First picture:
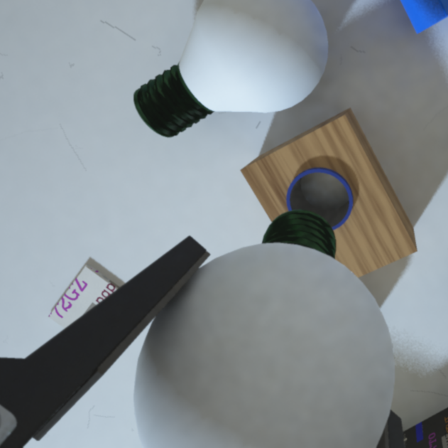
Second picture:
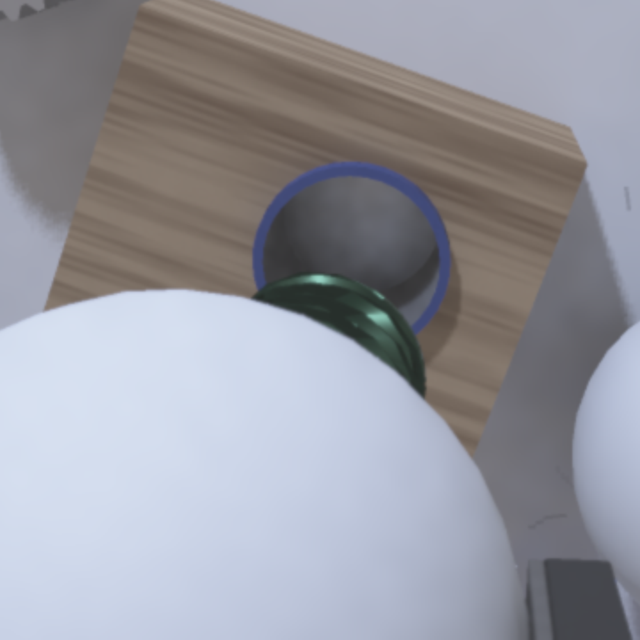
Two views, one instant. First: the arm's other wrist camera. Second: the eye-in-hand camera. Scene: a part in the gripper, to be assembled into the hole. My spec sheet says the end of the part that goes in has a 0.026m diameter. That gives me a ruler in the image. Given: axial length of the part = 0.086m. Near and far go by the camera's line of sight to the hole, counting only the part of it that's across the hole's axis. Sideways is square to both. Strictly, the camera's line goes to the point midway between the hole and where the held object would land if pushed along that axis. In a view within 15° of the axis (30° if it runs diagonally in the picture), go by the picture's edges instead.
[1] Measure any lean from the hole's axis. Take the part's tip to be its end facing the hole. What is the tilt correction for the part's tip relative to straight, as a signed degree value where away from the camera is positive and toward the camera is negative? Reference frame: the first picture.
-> +3°
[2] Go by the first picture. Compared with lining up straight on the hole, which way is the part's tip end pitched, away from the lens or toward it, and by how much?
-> Toward the lens, 3°
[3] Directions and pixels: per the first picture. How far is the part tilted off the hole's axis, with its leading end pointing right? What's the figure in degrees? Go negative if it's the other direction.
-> -6
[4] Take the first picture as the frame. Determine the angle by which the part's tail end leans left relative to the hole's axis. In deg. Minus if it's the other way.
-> -6
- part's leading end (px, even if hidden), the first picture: (301, 240)
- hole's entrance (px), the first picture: (319, 201)
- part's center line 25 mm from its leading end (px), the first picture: (291, 281)
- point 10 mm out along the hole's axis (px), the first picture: (315, 208)
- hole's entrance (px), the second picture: (351, 262)
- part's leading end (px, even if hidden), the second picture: (324, 371)
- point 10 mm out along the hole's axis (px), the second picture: (345, 283)
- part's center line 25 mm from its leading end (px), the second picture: (272, 464)
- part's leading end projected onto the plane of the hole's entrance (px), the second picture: (351, 262)
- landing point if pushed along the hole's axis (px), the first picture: (319, 201)
